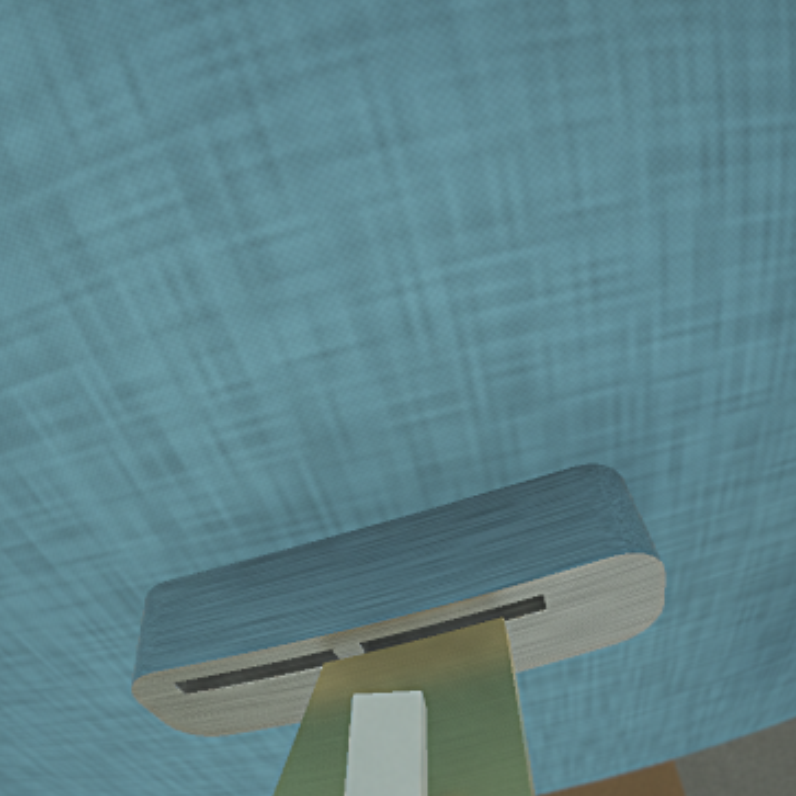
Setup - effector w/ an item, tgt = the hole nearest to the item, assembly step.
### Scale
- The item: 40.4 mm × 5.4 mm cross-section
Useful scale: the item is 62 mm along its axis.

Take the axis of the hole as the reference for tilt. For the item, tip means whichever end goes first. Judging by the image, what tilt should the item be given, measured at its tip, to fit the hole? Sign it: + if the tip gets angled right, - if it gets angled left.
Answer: -6°
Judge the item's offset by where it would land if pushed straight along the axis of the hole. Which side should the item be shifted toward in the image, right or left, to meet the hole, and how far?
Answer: Right, 8.9 mm
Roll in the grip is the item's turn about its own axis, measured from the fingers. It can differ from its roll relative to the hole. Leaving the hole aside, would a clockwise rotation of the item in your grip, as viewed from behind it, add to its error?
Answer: No
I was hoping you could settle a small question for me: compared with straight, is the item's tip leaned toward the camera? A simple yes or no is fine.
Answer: No
